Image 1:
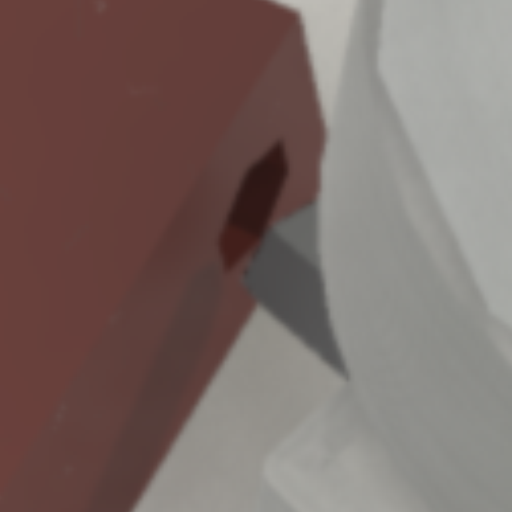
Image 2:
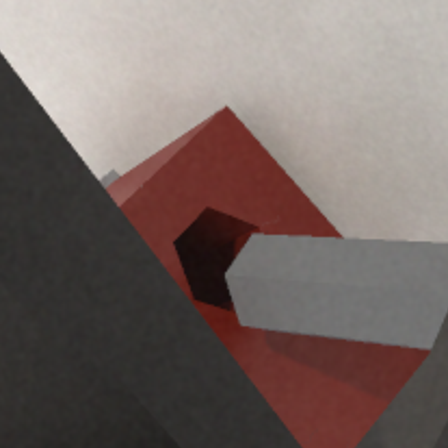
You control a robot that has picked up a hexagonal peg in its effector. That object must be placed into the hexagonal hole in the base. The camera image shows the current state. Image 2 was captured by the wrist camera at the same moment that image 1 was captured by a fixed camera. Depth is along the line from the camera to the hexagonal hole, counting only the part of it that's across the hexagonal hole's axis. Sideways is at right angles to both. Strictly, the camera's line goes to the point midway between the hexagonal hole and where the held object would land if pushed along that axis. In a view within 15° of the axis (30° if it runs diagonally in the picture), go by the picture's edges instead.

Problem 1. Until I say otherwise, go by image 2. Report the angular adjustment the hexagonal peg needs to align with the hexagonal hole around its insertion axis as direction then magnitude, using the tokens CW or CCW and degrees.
CW 10
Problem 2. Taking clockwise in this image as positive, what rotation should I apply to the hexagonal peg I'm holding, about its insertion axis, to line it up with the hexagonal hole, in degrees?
+10°
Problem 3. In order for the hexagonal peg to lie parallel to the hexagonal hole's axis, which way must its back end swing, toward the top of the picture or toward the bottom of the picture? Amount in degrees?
Up, 18°
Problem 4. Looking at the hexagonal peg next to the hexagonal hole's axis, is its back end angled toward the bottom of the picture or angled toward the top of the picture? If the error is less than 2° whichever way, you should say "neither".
Down
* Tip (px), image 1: [285, 248]
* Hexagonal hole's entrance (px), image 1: [253, 205]
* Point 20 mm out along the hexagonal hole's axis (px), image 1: [421, 282]
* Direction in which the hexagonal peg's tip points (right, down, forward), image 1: [-0.72, -0.54, 0.43]
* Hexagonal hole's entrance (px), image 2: [227, 262]
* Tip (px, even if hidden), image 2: [262, 283]
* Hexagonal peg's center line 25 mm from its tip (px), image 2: [407, 295]
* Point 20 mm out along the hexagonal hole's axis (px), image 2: [314, 220]
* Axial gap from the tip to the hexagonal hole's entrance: 6.3 mm
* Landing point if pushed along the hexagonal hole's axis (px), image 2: [237, 294]
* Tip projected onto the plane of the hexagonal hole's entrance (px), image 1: [233, 224]
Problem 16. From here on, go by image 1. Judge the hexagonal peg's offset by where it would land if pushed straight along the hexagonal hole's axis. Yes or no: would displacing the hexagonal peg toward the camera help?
No
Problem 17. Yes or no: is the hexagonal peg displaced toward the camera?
Yes
